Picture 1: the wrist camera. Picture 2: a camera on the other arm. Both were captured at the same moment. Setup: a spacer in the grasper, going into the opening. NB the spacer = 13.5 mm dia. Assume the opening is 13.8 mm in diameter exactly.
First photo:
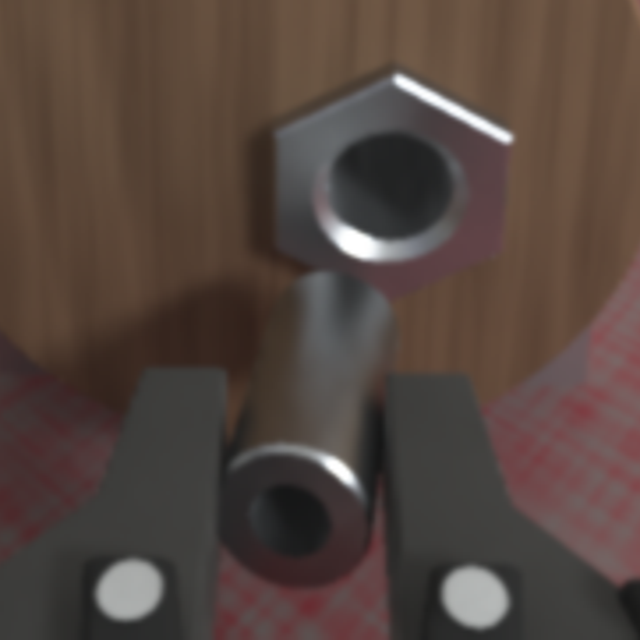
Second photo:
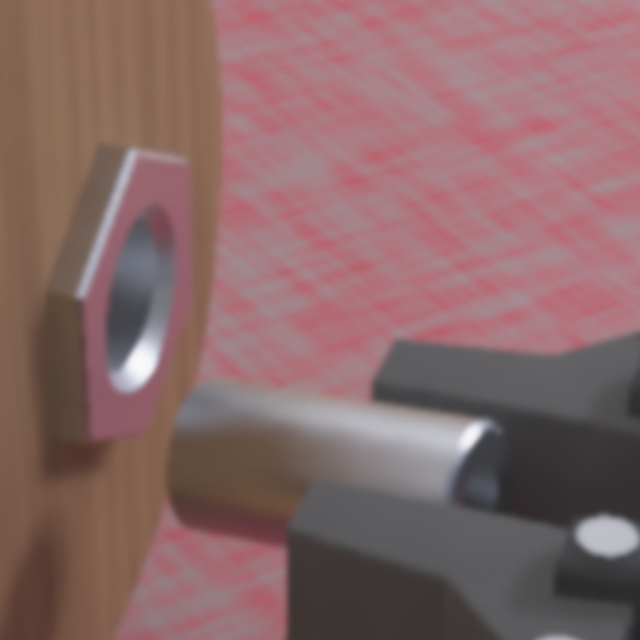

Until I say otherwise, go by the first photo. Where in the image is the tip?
[334, 332]
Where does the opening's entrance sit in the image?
[390, 196]
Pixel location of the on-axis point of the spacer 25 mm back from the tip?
[292, 513]
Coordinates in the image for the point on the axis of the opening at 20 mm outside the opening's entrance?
[401, 333]
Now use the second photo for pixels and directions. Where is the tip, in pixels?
[206, 453]
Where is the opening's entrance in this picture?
[141, 298]
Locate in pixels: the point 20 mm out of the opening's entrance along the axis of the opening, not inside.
[361, 339]
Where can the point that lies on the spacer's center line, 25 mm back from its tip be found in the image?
[469, 501]
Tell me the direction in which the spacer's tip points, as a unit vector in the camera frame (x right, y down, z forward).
[-0.87, -0.18, 0.47]
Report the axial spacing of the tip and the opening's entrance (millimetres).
8.0 mm
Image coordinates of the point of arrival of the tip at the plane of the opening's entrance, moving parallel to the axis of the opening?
[121, 436]
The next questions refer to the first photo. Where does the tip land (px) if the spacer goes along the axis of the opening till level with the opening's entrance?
[333, 278]
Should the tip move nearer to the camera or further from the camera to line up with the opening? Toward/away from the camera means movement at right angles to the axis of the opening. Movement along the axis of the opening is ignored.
Nearer
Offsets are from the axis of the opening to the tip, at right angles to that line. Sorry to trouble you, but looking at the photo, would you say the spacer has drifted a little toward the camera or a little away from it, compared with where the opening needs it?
away
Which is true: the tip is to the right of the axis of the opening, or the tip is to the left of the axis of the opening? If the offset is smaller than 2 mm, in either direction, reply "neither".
Left
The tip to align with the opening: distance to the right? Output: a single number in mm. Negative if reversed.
6.5
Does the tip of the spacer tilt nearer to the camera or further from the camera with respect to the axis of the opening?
Further
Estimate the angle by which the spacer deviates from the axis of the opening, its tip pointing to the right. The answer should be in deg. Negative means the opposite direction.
8
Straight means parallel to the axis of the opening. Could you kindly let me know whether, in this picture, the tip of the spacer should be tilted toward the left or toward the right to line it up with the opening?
The tip should be tilted toward the left.
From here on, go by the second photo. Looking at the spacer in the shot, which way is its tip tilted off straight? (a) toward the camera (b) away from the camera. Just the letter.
b
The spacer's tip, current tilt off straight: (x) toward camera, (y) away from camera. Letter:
y
